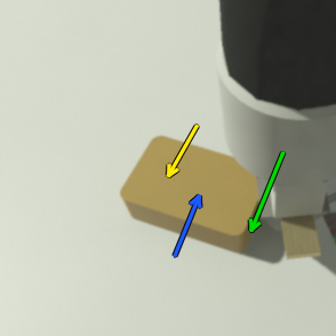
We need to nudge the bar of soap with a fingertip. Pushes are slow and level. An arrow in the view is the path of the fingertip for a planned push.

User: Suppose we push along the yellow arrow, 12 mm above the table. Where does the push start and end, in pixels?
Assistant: From (196, 126) to (168, 175)

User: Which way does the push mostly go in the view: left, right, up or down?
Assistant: down

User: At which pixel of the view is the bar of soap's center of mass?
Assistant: (197, 192)

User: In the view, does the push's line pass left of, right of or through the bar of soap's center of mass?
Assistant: Left of it

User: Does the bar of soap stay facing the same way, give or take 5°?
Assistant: No
